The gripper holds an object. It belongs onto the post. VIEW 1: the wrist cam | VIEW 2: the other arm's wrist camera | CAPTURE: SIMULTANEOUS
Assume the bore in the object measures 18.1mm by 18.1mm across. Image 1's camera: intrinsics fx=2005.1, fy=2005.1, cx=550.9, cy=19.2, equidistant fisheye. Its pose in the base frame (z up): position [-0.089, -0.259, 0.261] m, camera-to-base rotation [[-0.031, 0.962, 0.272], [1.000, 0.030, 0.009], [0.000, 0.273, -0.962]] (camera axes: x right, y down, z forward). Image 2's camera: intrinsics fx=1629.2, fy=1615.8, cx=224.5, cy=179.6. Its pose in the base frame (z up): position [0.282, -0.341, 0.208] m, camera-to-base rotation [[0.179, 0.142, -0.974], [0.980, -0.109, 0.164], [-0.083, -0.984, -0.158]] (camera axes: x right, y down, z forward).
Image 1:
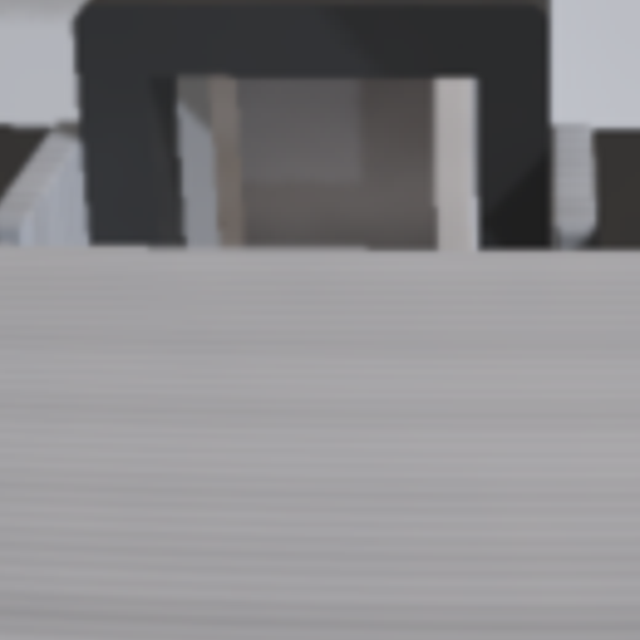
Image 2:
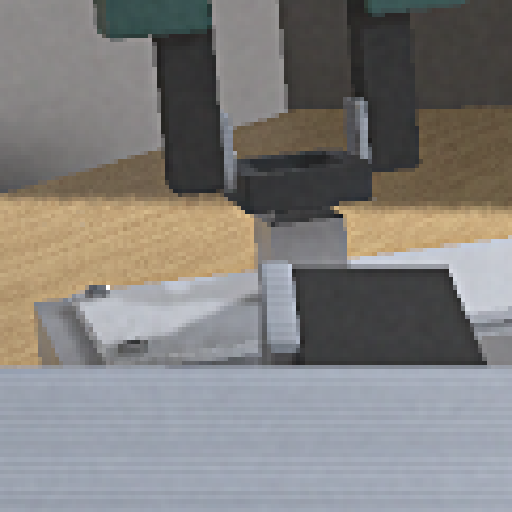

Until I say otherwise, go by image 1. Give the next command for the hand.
It's lined up and straight, so guide it straight on.
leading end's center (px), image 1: (330, 183)
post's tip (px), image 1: (337, 166)
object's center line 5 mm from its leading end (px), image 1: (321, 213)
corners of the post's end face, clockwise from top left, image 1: (235, 72), (434, 72), (437, 258), (245, 256)
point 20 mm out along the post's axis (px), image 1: (298, 299)
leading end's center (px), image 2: (295, 198)
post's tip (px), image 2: (297, 206)
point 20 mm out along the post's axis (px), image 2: (289, 112)
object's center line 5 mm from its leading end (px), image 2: (294, 175)
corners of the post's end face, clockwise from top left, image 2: (262, 205), (317, 198), (332, 207), (276, 214)
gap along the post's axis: 1.8 mm
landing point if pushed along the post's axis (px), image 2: (296, 206)
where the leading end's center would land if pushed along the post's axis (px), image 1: (333, 172)
